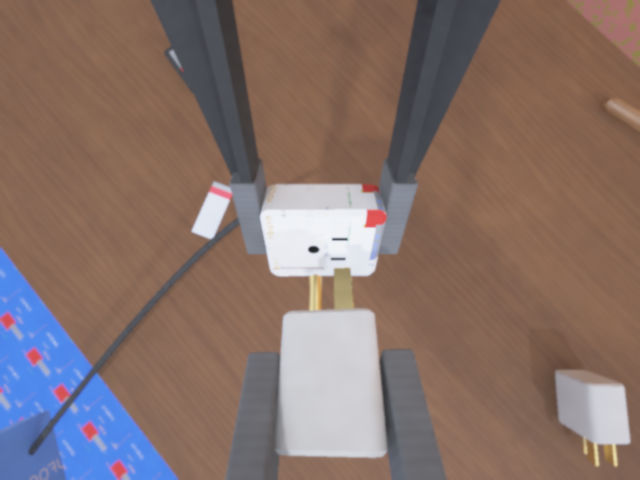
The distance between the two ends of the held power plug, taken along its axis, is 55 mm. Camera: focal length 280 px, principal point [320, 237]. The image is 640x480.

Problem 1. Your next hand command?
Tilt the held power plug's tail end 13 degrees nearer to the camera, pivoting on its leading end. Roll it 8 degrees clockwise, as seen from its tail end. Move the held power plug 0.9 mm to the left and 1.6 mm further from the camera. Then slide it straight in.
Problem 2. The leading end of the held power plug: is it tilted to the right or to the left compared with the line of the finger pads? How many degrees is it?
1 degree right
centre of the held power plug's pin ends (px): [330, 275]
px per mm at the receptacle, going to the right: 2.3
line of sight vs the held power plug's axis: 66 degrees
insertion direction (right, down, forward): [-0.01, -0.71, 0.71]
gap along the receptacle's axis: 15.3 mm
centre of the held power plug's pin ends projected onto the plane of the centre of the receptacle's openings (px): [329, 247]
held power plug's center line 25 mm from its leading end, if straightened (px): [332, 336]
